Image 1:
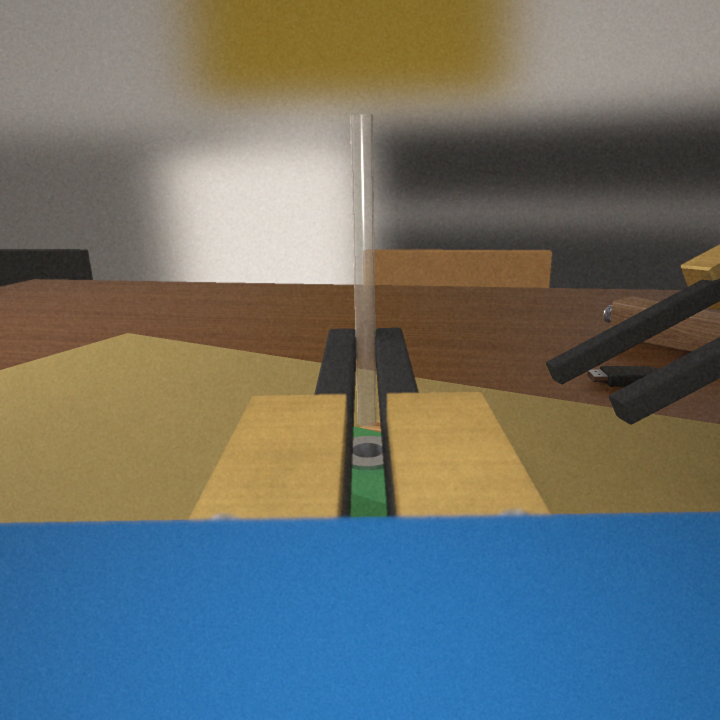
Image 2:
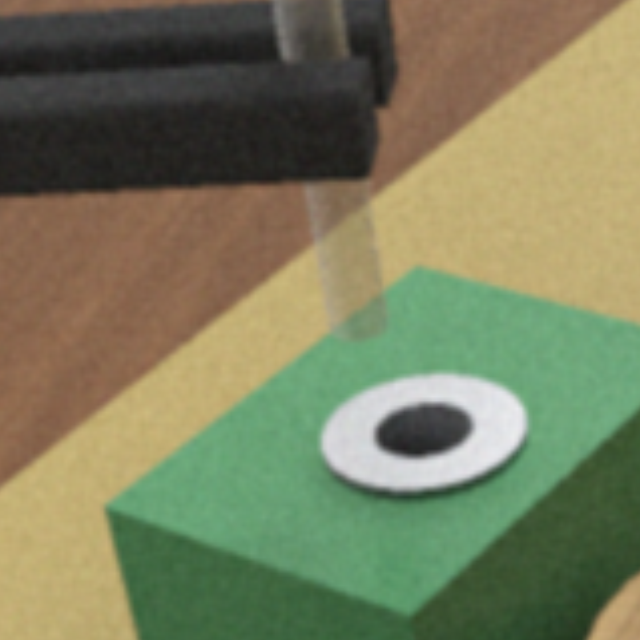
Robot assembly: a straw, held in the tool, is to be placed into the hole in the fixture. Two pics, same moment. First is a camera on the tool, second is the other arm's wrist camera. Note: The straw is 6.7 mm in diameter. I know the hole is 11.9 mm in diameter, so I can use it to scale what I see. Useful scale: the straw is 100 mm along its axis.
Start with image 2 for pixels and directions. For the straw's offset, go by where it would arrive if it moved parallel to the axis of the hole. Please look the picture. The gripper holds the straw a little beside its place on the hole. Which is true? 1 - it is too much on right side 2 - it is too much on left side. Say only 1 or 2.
2
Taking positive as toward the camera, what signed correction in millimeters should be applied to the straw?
+1.2 mm
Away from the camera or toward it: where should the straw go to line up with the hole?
Toward it
